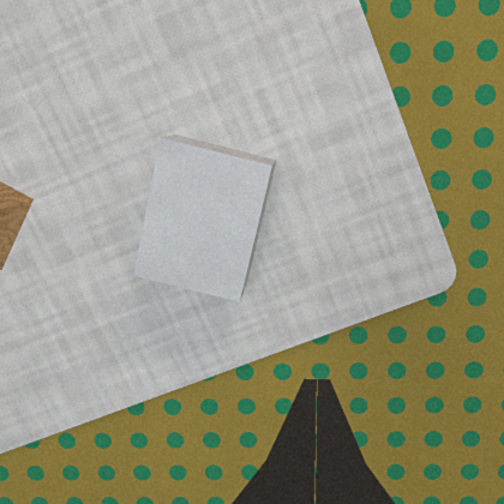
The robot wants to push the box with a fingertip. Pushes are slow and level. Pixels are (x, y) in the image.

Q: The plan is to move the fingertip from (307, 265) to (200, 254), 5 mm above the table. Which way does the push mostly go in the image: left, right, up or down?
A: left

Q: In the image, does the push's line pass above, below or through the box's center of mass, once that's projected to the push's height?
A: Below it

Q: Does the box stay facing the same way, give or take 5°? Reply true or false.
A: false
